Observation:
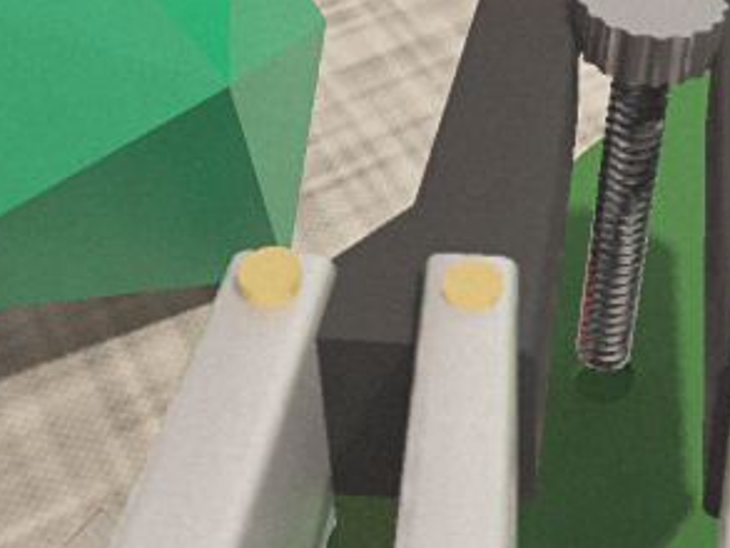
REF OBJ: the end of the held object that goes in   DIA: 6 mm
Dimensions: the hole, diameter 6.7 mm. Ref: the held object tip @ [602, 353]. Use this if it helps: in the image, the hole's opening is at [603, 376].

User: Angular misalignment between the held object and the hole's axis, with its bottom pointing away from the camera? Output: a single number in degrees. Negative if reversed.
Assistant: -7
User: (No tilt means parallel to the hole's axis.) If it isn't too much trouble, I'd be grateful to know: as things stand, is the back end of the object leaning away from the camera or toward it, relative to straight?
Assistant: Away
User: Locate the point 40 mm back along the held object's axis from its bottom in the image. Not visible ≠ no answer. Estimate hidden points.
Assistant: [646, 41]
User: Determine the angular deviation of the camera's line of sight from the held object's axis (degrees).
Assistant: 46 degrees
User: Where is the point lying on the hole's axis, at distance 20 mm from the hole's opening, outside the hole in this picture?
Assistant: [609, 249]
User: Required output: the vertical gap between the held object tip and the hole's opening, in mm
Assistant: 4 mm
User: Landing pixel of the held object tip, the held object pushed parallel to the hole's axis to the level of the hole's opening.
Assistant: [601, 375]
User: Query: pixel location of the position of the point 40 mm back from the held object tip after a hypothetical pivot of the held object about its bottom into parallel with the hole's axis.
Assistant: [615, 72]
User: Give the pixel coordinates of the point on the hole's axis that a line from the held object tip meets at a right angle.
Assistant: [604, 354]
